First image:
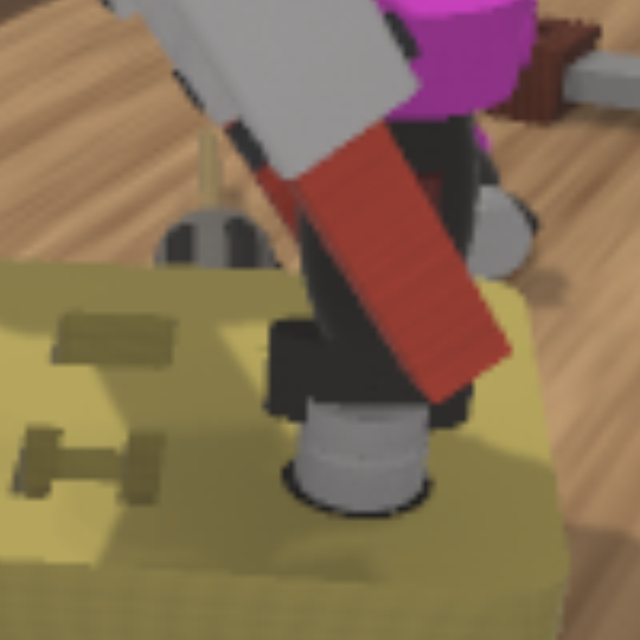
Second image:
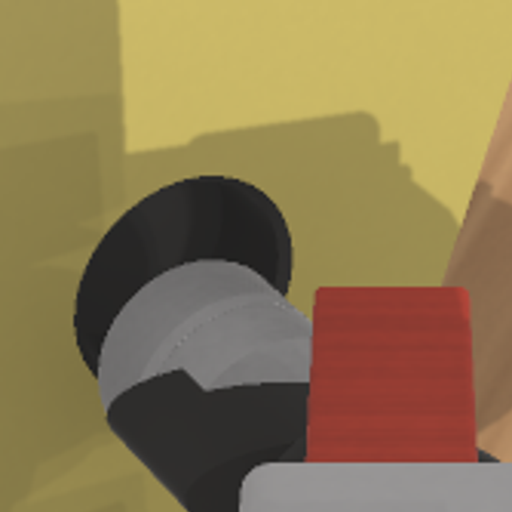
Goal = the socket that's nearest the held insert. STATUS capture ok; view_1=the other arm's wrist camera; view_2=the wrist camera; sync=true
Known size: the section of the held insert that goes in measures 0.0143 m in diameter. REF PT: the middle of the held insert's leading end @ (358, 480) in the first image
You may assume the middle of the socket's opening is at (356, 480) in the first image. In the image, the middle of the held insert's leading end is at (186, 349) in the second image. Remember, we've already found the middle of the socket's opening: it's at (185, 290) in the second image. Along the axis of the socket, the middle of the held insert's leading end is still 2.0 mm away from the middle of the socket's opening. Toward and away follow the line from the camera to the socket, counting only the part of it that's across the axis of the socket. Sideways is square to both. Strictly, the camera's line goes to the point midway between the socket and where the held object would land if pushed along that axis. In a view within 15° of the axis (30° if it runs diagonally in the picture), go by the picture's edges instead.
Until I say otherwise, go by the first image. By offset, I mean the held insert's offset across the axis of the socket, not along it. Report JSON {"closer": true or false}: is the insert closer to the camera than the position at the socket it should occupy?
{"closer": true}
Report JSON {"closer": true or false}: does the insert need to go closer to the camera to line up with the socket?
{"closer": false}
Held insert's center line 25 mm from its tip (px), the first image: (379, 278)
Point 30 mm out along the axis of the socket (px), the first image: (382, 238)
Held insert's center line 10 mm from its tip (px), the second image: (260, 422)
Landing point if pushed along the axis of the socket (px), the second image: (172, 335)
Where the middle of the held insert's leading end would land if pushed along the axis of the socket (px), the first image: (356, 495)
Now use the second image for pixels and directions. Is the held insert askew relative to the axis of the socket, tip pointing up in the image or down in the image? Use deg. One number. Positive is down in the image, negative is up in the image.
0
